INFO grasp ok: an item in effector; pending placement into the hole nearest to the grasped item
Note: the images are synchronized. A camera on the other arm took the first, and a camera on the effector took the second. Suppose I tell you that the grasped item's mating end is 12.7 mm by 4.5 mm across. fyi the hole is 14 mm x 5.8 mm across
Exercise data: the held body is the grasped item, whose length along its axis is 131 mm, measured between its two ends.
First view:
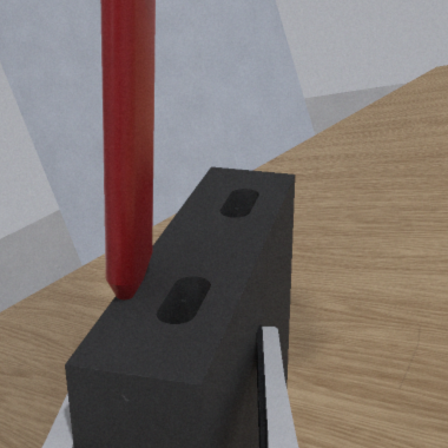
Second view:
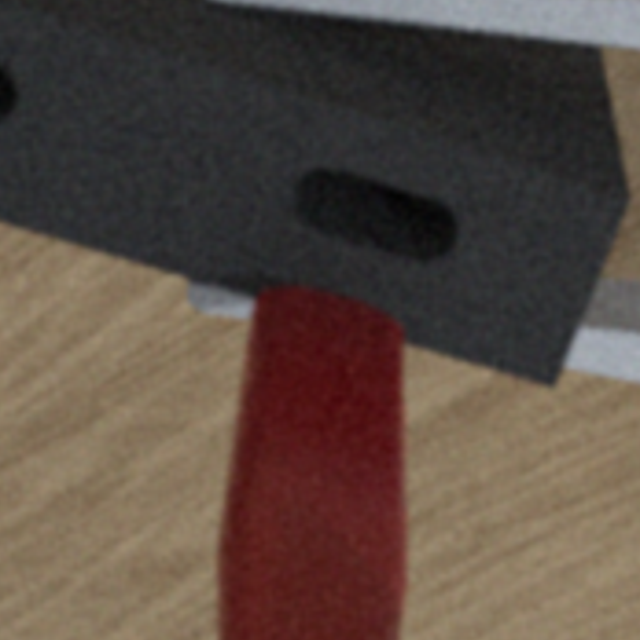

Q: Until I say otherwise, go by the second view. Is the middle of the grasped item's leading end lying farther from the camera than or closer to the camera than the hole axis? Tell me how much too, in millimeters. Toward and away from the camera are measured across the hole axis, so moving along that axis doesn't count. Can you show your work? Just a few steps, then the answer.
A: The second view: leading end at [328, 307], hole at [375, 215]
The first view: leading end at [130, 286], hole at [184, 299]
Let g be the gap along the axis, d the offset away from the second view's camera, and s the offset to the right in the second view
s ≈ -3.2 mm
In the second view it looks 7.9 mm out along the axis: 0.39 g + 0.92 d + 0.02 s = 7.9
In the first view it looks 2.2 mm out along the axis: 0.86 g + 0.04 d - 0.52 s = 2.2
Solving: g = 0.2 mm, d = 8.6 mm
So: Farther, 8.6 mm
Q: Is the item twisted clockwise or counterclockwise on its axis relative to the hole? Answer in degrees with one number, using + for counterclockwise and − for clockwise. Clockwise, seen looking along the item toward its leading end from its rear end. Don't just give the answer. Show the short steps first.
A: Across its leading end, its midline runs from [284, 296] to [373, 319]
Matched to the hole, that would run from [285, 294] to [372, 320]
So it's rolled about 2° counterclockwise
So: 2
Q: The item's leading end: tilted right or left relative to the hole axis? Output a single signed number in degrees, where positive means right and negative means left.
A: -1
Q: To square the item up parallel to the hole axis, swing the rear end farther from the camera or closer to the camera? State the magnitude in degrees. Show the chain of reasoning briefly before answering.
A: Leading end at [328, 307]
50 mm back along its center line: [310, 601]
If it were straight, that would be at [294, 637]
The difference has a component of 36.6 px closer to the camera
At about 13.42 px/mm, that's 36.6 / 13.42 = 2.7 mm
Its rear end leans asin(2.7 / 50) = 3° that way, so its leading end points farther from the camera
So: Farther, 3°
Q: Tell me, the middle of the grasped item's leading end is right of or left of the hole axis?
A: Left
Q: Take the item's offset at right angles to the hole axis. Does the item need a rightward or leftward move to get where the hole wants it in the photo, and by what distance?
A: Rightward, 3.2 mm
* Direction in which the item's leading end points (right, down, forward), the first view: [-0.06, 0.90, 0.43]
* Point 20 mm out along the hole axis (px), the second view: [368, 318]
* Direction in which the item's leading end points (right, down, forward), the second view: [-0.07, -0.35, 0.94]
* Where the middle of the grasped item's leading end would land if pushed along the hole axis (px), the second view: [329, 306]
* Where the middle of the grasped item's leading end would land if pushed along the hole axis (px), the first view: [130, 288]
